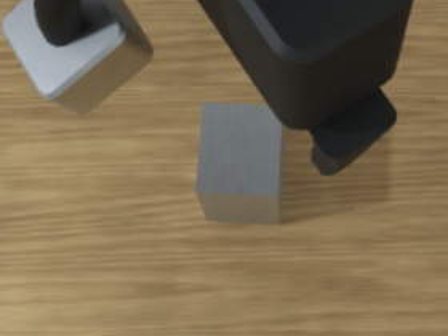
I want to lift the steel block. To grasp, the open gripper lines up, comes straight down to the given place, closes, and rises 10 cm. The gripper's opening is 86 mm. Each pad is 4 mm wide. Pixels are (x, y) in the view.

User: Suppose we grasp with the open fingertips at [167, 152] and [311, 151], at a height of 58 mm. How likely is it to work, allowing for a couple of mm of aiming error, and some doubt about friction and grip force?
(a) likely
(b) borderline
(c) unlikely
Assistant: b
